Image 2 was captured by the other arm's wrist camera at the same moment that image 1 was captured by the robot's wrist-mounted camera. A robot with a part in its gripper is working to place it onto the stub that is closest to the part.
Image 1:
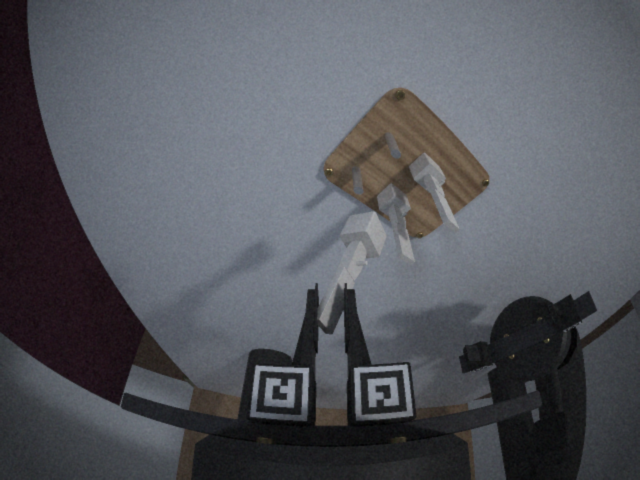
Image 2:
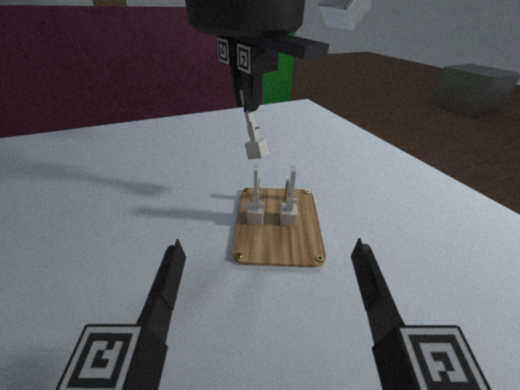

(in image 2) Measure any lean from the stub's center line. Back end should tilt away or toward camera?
toward
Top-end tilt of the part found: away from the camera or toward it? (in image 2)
The top end is tilted 16° away from the camera.
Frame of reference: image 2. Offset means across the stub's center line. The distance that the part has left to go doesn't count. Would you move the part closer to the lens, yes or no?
No
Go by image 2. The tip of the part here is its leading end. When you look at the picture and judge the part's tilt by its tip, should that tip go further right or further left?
The tip should go further left.
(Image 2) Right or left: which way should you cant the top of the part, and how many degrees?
Right, 13 degrees
